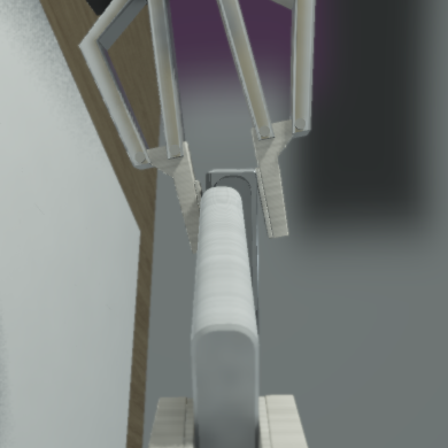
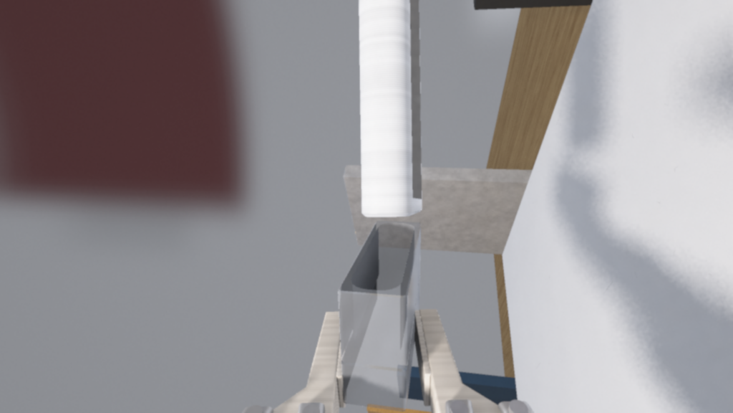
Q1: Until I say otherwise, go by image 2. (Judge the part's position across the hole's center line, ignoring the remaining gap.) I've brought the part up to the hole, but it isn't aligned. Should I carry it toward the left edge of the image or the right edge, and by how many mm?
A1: The left edge, 3 mm

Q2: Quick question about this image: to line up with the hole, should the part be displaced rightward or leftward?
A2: It should be displaced leftward.

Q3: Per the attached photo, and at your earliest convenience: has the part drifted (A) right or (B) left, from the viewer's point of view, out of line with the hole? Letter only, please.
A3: A

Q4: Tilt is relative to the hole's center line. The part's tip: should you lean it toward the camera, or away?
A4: away

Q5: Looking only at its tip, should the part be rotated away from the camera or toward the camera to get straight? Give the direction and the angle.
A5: Away from the camera, 15.3°

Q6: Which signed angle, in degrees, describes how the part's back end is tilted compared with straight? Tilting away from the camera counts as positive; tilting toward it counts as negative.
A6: +15.3°
